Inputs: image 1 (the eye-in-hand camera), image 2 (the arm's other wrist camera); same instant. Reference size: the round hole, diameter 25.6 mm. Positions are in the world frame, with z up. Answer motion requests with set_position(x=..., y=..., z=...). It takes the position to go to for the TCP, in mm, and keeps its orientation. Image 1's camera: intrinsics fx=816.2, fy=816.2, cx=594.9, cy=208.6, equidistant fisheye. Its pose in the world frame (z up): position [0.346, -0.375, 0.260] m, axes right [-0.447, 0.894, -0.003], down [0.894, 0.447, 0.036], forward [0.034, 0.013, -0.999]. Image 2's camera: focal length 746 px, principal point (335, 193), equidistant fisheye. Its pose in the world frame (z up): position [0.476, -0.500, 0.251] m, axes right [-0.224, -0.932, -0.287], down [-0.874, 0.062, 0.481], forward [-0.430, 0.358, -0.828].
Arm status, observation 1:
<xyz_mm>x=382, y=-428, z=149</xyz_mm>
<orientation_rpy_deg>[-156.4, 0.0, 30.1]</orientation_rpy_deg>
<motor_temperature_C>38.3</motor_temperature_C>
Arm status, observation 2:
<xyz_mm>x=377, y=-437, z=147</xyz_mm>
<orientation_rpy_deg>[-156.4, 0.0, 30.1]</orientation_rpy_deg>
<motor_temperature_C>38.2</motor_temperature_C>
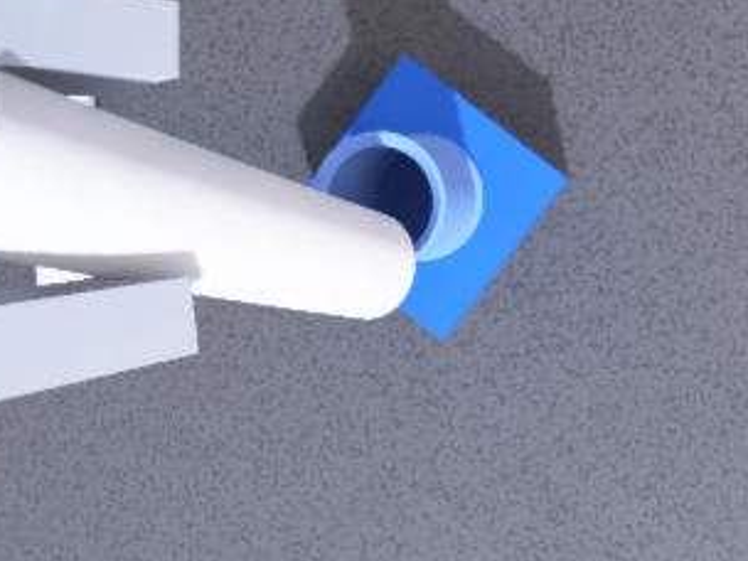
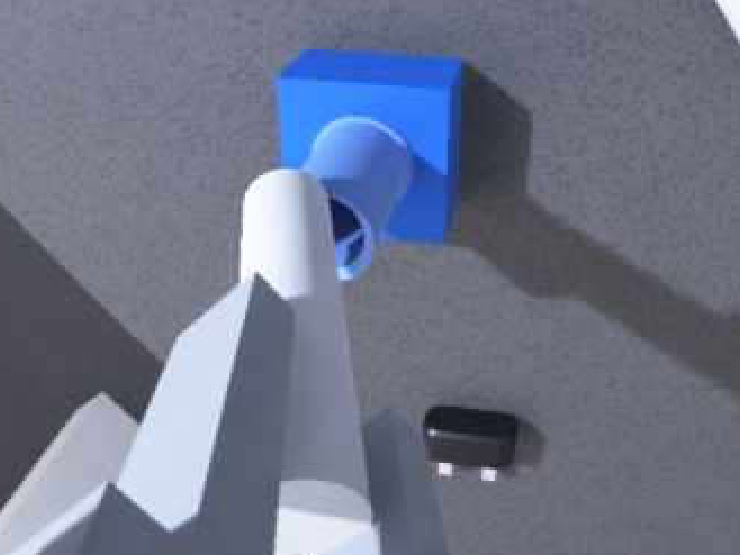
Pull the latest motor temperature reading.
38.2 C
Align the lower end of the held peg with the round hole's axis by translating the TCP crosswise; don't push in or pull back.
set_position(x=364, y=-443, z=147)
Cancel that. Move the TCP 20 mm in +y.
set_position(x=377, y=-417, z=147)
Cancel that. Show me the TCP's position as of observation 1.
x=382, y=-428, z=149
